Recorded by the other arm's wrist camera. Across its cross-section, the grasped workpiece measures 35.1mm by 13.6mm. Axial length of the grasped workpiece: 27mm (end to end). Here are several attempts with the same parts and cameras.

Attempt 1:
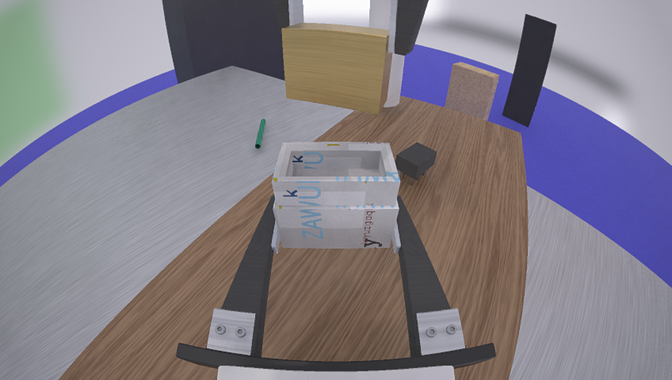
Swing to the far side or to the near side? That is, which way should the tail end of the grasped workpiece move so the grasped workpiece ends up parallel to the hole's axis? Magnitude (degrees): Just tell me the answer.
1.8° to the far side

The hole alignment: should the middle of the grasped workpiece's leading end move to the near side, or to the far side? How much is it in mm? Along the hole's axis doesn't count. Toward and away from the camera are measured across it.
3.7 mm to the near side

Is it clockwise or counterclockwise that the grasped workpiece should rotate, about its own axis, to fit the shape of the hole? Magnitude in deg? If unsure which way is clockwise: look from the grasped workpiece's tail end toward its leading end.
21.4° counterclockwise

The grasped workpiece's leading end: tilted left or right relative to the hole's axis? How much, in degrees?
1.1° left
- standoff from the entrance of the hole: 25.3 mm

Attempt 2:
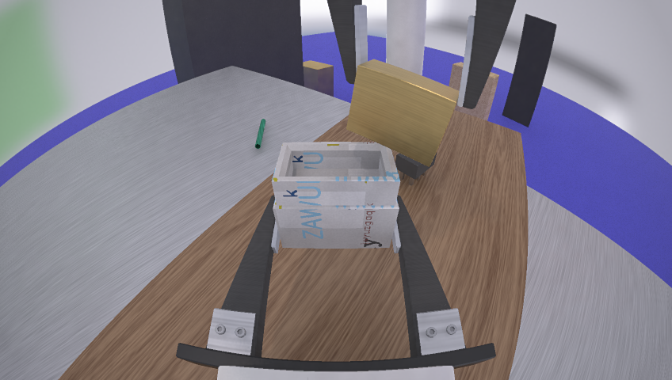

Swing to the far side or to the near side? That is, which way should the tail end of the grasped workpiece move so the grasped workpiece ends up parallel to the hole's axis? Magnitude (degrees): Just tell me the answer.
1.4° to the far side

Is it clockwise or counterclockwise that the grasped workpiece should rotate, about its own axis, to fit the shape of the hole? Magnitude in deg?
30.9° counterclockwise

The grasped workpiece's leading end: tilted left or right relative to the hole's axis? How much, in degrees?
7.6° left
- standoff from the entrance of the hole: 9.9 mm

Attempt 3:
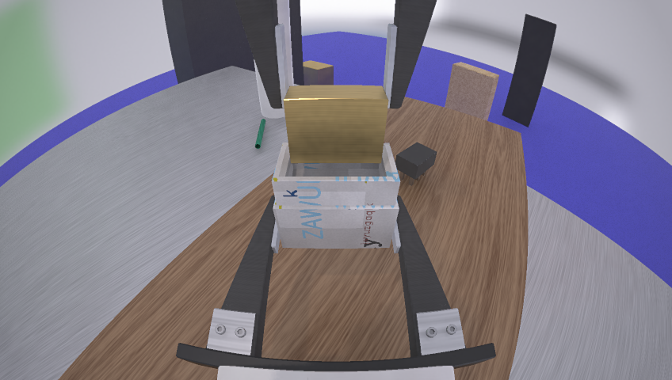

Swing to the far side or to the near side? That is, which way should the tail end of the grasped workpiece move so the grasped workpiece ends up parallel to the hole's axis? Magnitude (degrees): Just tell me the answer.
0.0°

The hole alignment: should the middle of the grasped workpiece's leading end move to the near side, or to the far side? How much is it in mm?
0.0 mm

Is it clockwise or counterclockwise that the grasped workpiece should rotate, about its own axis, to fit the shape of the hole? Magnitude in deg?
0.0°

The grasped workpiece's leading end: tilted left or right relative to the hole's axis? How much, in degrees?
0.0°
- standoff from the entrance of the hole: 2.8 mm

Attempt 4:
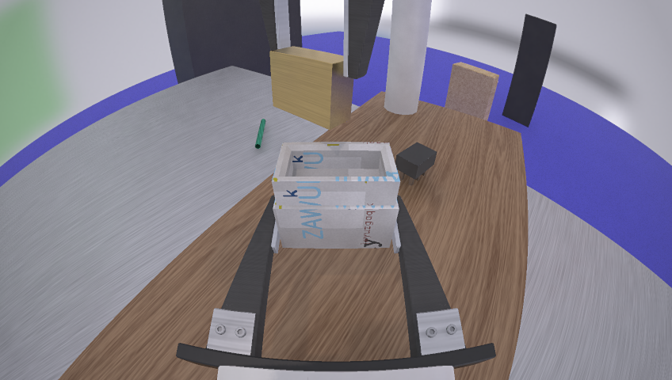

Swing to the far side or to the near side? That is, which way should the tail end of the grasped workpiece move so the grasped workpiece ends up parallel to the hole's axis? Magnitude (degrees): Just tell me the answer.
0.5° to the near side

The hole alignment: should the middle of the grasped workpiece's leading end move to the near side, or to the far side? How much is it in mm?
19.3 mm to the near side

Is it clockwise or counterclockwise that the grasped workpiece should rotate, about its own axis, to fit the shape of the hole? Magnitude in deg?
39.7° counterclockwise

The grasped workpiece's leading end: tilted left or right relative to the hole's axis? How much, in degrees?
2.7° left
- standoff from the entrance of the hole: 12.5 mm

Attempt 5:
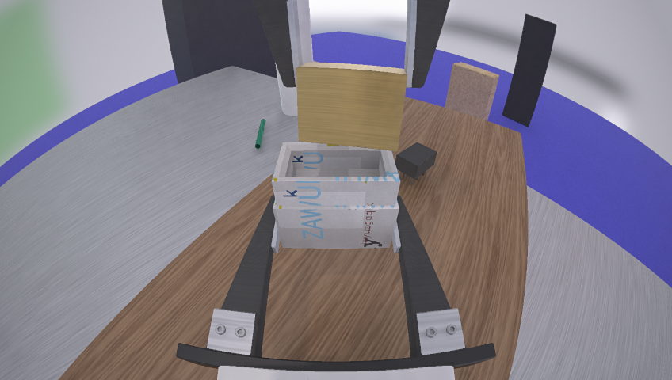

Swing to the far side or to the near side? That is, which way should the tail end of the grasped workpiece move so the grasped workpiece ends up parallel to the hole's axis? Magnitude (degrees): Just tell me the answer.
8.0° to the near side

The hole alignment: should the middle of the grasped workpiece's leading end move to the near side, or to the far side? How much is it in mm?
4.4 mm to the far side

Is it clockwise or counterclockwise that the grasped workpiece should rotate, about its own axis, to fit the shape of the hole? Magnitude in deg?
10.0° counterclockwise

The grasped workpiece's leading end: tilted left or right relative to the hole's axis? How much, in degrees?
1.3° left
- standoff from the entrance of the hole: 12.6 mm

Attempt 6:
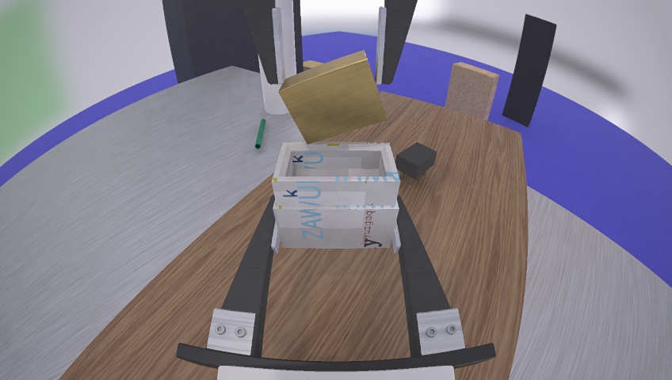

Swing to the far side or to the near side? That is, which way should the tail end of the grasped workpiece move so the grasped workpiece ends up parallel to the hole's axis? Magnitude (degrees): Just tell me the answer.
2.1° to the far side

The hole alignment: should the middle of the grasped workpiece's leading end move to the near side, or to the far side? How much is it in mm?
12.5 mm to the near side

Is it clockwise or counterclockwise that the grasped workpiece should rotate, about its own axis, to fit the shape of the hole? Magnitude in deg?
2.1° counterclockwise

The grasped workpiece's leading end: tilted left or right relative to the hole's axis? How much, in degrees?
21.4° right
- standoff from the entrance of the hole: 9.6 mm

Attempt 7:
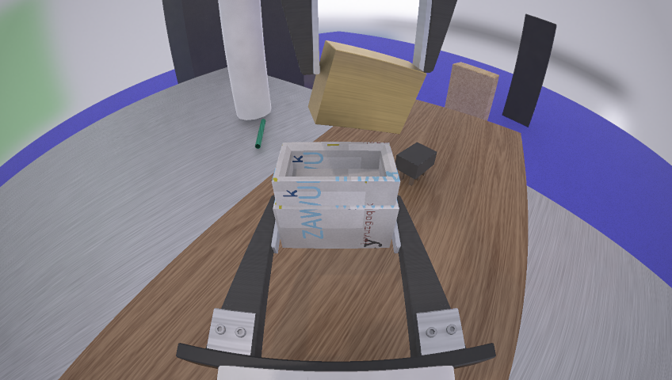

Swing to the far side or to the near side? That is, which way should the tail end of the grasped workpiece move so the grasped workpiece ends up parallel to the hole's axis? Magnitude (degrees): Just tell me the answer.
1.6° to the near side

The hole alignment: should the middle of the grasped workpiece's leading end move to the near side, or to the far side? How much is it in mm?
3.3 mm to the near side

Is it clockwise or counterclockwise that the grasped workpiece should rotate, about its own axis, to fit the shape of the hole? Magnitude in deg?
16.0° clockwise

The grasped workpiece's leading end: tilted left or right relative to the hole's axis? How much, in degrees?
15.4° left
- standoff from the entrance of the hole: 16.4 mm

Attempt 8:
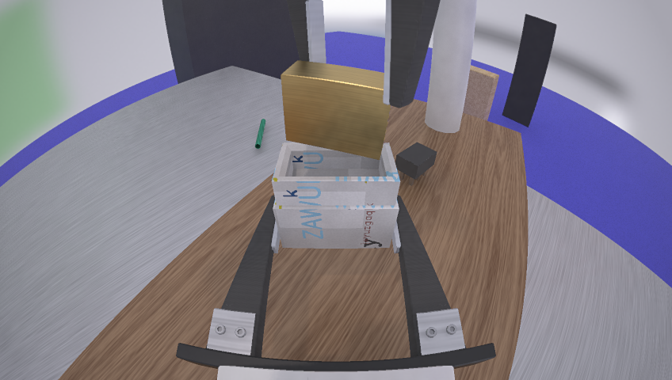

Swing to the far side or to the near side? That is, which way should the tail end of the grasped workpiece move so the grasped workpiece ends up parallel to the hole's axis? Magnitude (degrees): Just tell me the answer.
5.7° to the far side

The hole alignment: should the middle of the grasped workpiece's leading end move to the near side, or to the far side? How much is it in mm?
3.4 mm to the far side

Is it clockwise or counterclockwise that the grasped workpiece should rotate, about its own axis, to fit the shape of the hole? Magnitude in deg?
15.4° counterclockwise

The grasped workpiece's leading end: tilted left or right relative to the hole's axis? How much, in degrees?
2.7° left
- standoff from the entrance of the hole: 11.6 mm
